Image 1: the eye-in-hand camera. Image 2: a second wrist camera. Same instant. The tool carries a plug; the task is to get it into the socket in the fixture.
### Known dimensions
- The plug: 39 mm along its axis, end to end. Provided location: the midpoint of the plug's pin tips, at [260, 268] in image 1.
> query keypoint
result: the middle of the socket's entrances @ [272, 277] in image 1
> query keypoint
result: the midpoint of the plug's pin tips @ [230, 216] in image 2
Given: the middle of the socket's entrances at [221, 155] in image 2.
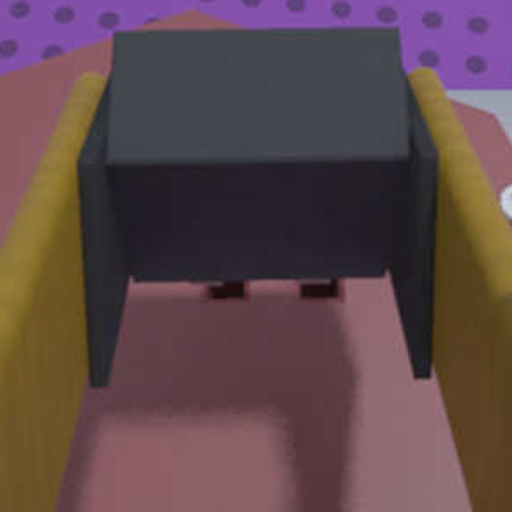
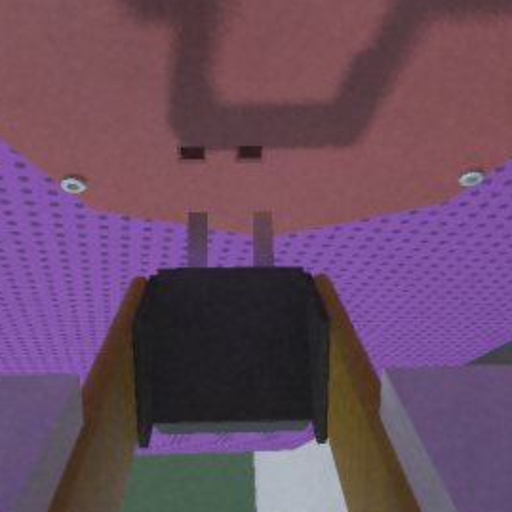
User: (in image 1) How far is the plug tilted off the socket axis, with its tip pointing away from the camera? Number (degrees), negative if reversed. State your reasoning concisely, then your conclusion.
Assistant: Tip at [260, 268]
30 mm back along its center line: [258, 139]
If it were straight, that would be at [251, 148]
The difference has a component of 8.4 px away from the camera
At about 10.06 px/mm, that's 8.4 / 10.06 = 0.8 mm
Its rear end leans asin(0.8 / 30) = 2° that way, so its tip points towards the camera
Answer: -2

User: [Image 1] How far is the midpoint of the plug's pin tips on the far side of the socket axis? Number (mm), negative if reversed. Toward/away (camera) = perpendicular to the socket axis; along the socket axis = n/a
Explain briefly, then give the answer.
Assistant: Image 1: tip at [260, 268], socket at [272, 277]
Image 2: tip at [230, 216], socket at [221, 155]
Let g be the gap along the axis, d the offset away from image 1's camera, and s the offset to the right in image 1
s ≈ -1.4 mm
In image 1 it looks 1.0 mm out along the axis: 0.34 g + 0.94 d + 0.01 s = 1.0
In image 2 it looks 11.6 mm out along the axis: 0.84 g + 0.55 d + 0.02 s = 11.6
Solving: g = 17.2 mm, d = -5.1 mm
Answer: -5.1

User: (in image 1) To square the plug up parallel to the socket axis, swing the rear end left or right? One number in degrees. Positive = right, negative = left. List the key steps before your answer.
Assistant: Tip at [260, 268]
30 mm back along its center line: [258, 139]
If it were straight, that would be at [251, 148]
The difference has a component of 7.1 px right
At about 11.12 px/mm, that's 7.1 / 11.12 = 0.6 mm
Its rear end leans asin(0.6 / 30) = 1° that way, so its tip points left
Answer: -1

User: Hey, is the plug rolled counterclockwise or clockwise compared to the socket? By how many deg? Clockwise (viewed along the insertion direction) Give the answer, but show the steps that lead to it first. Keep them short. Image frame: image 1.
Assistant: Across its tip, its midline runs from [190, 270] to [329, 267]
Matched to the socket, that would run from [190, 268] to [329, 268]
So it's rolled about 1° counterclockwise
Answer: 1 degree counterclockwise
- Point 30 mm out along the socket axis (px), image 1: [268, 177]
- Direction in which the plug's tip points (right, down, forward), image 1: [-0.02, 0.59, 0.81]
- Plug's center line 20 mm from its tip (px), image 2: [231, 318]
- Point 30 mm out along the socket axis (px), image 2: [225, 289]
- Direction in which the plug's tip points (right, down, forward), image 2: [-0.03, -0.91, 0.41]
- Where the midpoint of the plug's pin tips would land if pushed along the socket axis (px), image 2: [227, 140]
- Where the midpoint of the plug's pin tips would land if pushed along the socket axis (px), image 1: [263, 318]
